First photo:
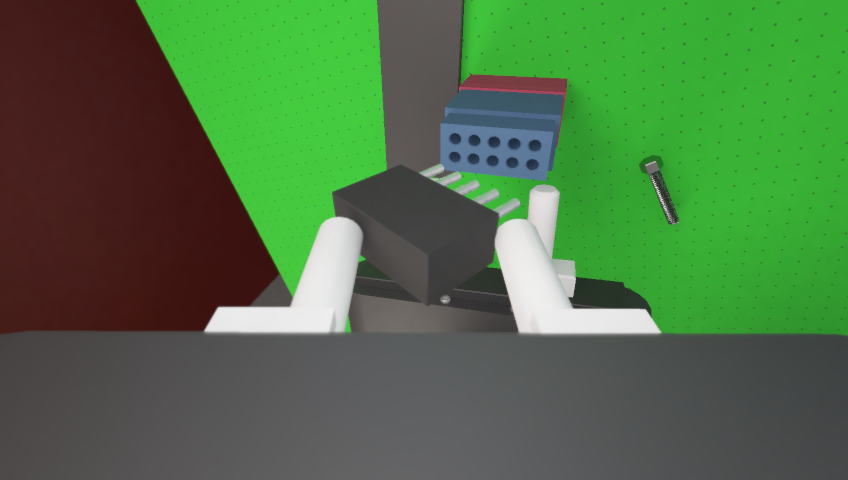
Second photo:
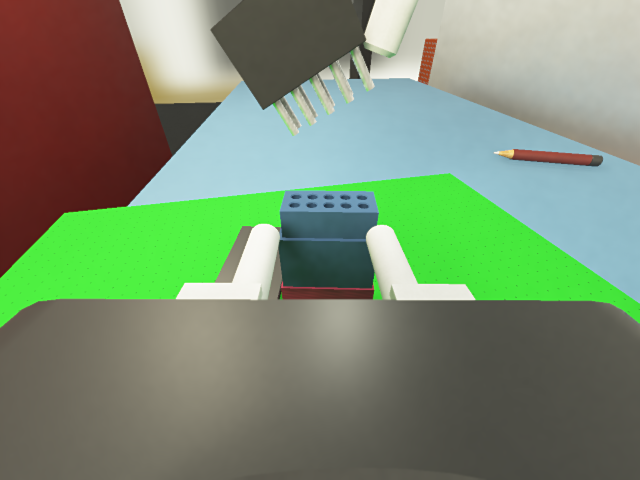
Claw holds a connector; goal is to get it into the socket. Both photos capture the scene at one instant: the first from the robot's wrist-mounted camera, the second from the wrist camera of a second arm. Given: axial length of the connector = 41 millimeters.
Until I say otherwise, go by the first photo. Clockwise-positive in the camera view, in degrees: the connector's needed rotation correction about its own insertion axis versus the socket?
-2°
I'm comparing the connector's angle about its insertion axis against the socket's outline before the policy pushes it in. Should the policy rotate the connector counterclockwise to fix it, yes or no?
Yes.
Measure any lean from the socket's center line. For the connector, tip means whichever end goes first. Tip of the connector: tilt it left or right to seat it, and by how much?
Left by 28°
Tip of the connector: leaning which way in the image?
Right
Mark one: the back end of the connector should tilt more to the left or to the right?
right
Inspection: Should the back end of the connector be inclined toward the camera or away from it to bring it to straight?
The back end should be inclined 11° toward the camera.
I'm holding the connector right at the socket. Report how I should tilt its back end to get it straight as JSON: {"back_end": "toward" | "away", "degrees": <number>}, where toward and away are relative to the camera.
{"back_end": "toward", "degrees": 11}
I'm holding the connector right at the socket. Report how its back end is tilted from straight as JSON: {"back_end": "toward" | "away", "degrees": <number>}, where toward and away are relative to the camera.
{"back_end": "away", "degrees": 11}
